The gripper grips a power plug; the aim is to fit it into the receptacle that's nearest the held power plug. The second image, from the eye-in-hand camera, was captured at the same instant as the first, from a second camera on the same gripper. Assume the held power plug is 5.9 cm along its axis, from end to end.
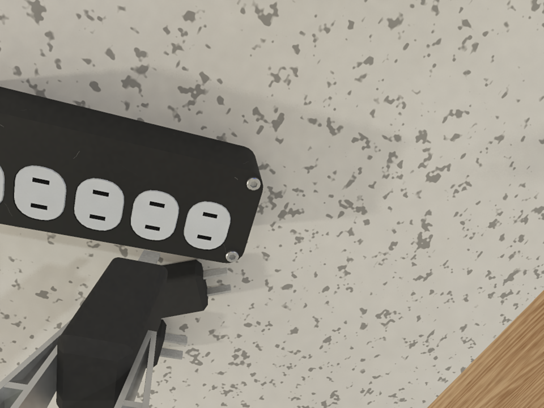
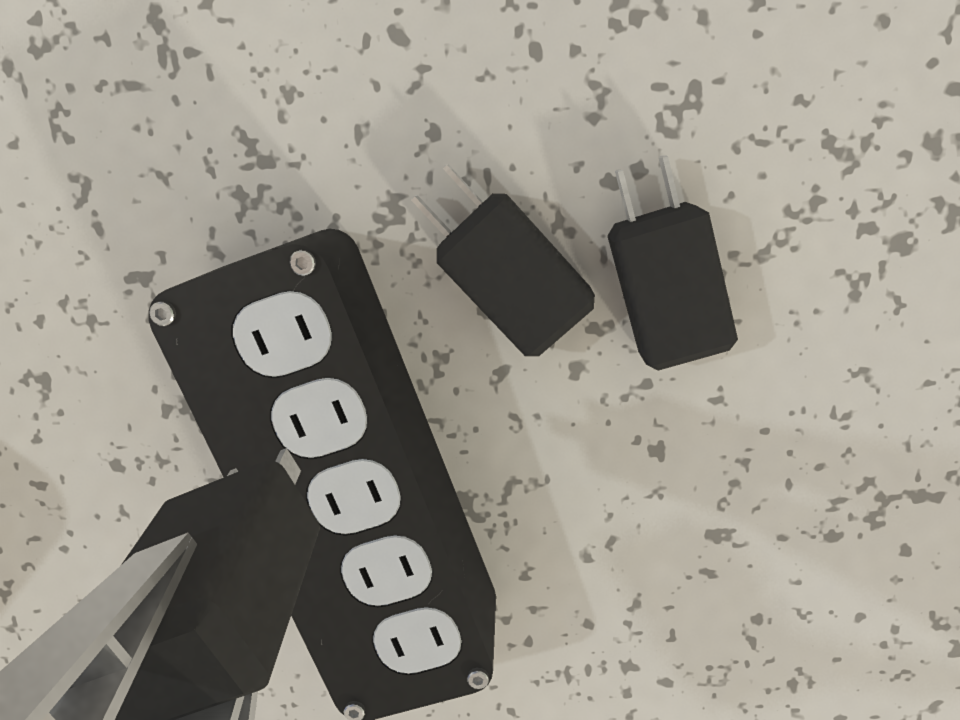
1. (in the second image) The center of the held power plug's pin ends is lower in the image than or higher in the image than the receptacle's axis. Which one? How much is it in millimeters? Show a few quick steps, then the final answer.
Leading end at (266, 469), receptacle at (318, 418)
Gap along the axis ≈ 40.7 mm
Pushed straight in, it lands at (314, 406)
Its miss has a component of 12.3 px toward the top of the picture
Scale that way ≈ 3.43 px/mm
Offset = 12.3 / 3.43 = 3.6 mm
=> 3.6 mm higher
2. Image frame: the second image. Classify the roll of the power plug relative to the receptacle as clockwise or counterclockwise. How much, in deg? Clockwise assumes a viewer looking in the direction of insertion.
4 degrees counterclockwise
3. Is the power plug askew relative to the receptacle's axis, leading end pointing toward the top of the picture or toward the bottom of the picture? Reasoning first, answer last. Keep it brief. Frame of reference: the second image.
Leading end at (266, 469)
50 mm back along its center line: (180, 639)
If it were straight, that would be at (159, 607)
The difference has a component of 34.0 px toward the bottom of the picture
At about 5.56 px/mm, that's 34.0 / 5.56 = 6.1 mm
Its tail end leans asin(6.1 / 50) = 7° that way, so its leading end points toward the top of the picture
=> Up
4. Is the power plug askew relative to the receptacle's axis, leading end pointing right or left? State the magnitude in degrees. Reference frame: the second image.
3 degrees left
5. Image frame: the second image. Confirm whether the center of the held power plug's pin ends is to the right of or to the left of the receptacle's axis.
Left
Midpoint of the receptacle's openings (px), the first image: (154, 216)
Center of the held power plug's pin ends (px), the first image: (150, 266)
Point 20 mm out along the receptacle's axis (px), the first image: (148, 237)
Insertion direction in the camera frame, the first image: [-0.13, -0.42, 0.90]
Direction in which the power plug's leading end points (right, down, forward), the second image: [0.00, -0.40, 0.92]
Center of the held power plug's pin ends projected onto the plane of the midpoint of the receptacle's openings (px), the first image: (162, 218)
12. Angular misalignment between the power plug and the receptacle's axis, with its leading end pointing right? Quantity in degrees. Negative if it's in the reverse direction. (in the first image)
+7
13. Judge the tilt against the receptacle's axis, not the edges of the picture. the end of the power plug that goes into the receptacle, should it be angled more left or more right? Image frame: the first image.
left
